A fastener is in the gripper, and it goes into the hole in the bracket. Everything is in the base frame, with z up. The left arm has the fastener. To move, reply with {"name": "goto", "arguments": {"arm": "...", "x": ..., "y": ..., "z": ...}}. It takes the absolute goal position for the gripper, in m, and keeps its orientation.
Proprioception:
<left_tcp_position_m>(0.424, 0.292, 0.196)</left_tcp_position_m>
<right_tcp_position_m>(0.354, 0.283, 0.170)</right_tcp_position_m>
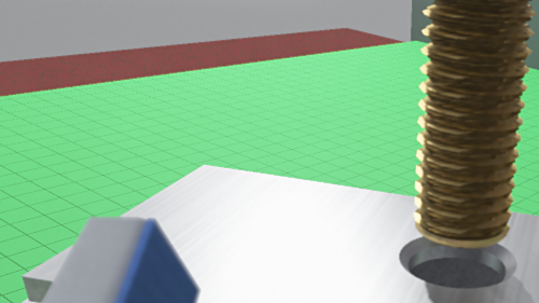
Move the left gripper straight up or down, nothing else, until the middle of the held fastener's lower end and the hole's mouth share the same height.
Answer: {"name": "goto", "arguments": {"arm": "left", "x": 0.424, "y": 0.292, "z": 0.189}}
